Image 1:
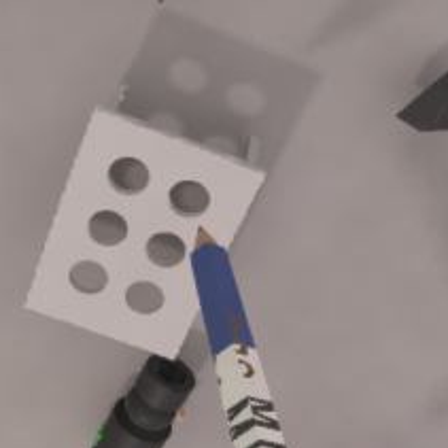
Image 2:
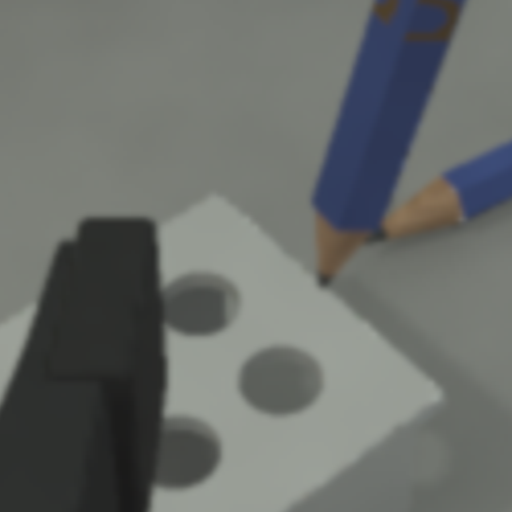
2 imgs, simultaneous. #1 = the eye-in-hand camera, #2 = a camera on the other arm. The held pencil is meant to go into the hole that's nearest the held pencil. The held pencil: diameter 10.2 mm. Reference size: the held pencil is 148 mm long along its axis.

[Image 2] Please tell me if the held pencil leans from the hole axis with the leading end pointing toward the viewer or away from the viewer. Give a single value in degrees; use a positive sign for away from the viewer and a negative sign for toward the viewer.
5
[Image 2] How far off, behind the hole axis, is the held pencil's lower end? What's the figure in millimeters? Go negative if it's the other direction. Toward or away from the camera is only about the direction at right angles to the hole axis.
-0.8
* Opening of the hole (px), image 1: (188, 199)
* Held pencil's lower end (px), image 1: (200, 227)
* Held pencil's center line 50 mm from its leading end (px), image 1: (227, 329)
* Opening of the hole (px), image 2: (281, 380)
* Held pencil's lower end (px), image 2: (321, 286)
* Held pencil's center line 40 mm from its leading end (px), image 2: (392, 81)
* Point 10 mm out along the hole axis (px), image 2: (279, 335)
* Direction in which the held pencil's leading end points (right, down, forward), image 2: [-0.21, 0.60, 0.77]
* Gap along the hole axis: 21.0 mm
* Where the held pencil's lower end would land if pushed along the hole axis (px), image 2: (321, 384)
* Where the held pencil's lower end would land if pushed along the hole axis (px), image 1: (207, 193)
